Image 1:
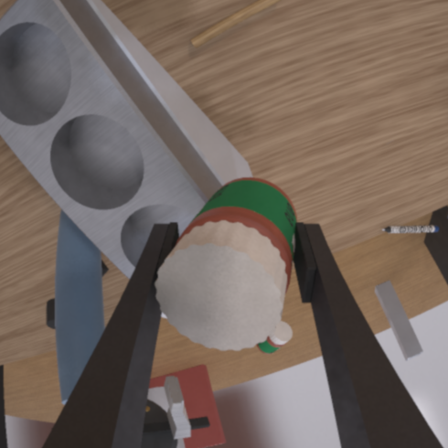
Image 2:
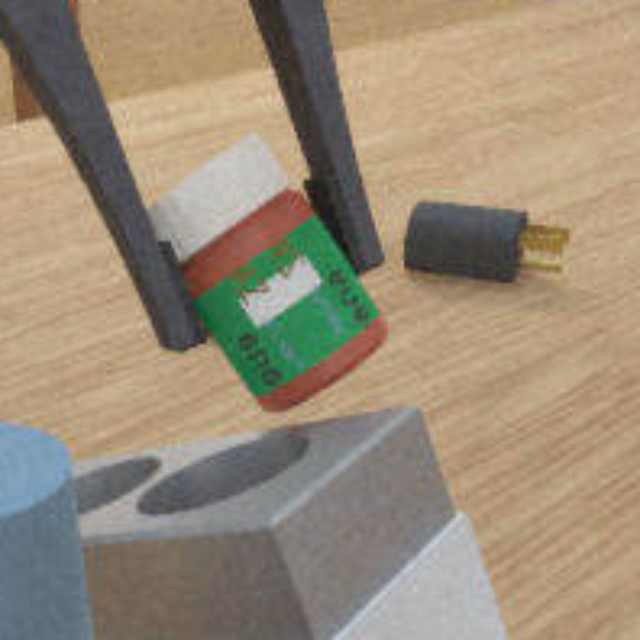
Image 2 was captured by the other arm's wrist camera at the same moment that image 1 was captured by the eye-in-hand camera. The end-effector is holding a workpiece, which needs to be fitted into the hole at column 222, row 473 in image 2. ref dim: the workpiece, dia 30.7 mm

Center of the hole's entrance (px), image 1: [165, 245]
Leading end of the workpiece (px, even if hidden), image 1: [252, 219]
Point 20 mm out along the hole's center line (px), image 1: [156, 280]
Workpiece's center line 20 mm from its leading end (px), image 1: [240, 245]
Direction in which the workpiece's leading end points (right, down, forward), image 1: [0.13, -0.37, 0.92]
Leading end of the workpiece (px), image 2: [330, 376]
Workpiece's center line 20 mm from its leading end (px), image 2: [275, 295]
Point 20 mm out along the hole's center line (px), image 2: [184, 376]
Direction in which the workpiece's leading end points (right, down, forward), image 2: [0.57, 0.80, 0.17]
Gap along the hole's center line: 5.3 mm
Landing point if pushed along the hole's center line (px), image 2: [338, 400]
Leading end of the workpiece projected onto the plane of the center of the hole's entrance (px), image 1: [251, 211]

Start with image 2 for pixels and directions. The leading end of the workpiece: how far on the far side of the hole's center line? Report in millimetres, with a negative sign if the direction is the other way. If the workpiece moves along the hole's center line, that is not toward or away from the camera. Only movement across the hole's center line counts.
23.5

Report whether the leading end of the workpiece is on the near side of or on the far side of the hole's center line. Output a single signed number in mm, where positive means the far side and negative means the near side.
23.5

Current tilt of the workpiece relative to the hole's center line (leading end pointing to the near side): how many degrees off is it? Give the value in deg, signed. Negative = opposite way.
5.2

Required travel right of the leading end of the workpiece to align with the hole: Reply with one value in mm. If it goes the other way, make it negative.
-26.6

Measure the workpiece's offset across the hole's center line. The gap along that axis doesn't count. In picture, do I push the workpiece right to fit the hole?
No

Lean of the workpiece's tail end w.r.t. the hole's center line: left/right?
Left

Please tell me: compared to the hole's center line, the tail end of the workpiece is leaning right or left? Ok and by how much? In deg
13.8° left
